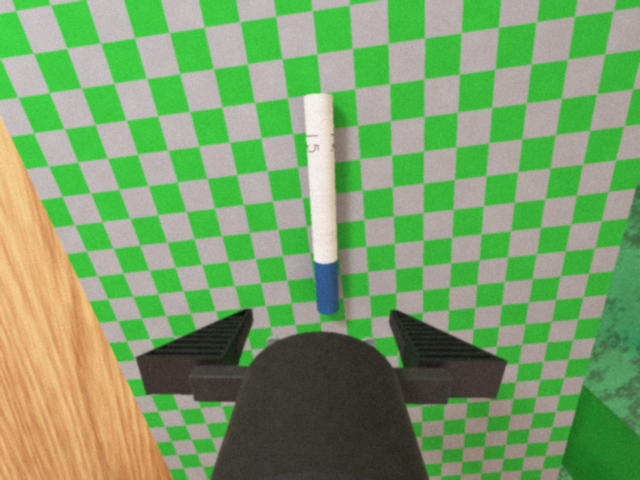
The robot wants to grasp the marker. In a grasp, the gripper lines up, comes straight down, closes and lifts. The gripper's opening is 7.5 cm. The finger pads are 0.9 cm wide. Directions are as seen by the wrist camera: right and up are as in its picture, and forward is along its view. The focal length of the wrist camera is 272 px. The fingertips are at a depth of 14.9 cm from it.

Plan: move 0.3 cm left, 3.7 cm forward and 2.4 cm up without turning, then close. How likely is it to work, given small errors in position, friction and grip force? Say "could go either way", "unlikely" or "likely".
could go either way

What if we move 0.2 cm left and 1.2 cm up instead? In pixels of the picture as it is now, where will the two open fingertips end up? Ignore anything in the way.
(248, 293) and (385, 294)

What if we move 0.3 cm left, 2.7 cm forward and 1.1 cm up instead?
(259, 286) and (374, 287)

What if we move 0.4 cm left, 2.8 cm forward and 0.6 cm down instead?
(257, 312) and (372, 313)

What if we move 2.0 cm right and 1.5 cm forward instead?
(292, 308) and (416, 309)
